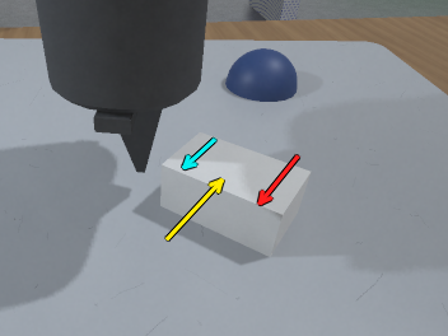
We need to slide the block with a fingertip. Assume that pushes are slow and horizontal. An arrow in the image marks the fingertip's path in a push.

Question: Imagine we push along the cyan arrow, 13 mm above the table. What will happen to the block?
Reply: It slides, and turns counterclockwise by about 30° (seen from above).
